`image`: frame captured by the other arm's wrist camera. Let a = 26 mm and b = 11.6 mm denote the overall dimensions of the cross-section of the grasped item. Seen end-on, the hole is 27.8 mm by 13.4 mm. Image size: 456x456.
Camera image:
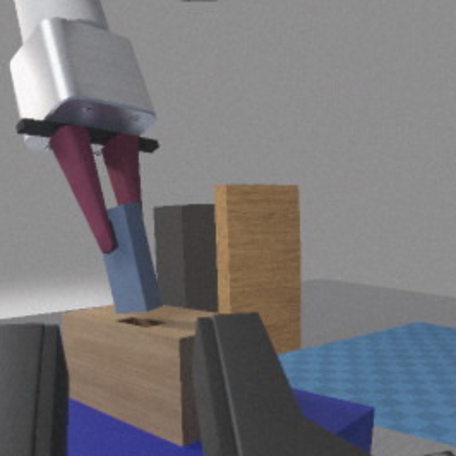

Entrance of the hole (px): [139, 321]
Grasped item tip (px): [138, 310]
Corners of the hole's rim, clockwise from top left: [114, 320], [133, 316], [166, 323], [146, 327]
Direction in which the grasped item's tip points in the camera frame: [0.22, 0.97, 0.11]
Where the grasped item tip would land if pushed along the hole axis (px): [139, 321]
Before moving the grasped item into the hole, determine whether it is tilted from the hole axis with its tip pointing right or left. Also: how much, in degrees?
10° right
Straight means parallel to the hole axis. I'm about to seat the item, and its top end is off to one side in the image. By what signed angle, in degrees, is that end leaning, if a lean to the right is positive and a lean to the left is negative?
-10°
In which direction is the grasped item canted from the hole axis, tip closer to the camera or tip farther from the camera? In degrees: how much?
3° closer
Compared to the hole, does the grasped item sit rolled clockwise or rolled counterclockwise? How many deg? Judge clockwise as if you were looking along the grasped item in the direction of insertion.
2° counterclockwise
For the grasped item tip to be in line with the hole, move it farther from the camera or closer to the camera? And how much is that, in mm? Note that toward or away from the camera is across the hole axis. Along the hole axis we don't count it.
Can't tell exactly from this view: probably between 17 mm closer and 2 mm farther. A closer look or another angle would help.
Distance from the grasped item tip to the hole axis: 1 mm
